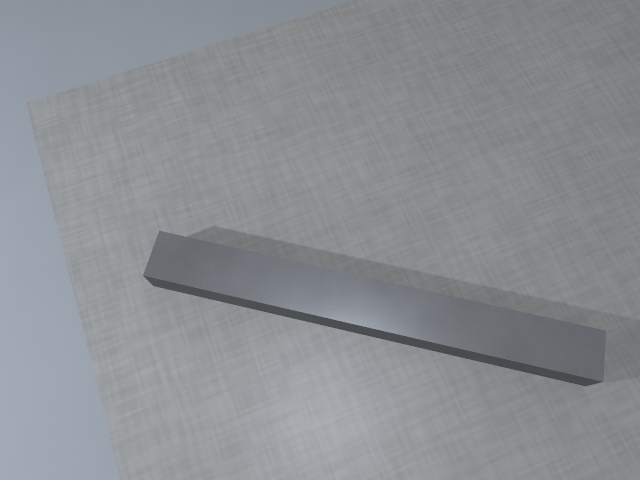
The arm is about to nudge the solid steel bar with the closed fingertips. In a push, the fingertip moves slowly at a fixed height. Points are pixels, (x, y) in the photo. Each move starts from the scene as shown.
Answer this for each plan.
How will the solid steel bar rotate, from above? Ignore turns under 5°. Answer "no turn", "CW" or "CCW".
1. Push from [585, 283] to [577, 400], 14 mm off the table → CW
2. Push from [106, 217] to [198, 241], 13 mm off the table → no turn
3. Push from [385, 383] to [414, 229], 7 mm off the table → CCW
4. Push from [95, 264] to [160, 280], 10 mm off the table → no turn
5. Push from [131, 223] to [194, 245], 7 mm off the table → no turn
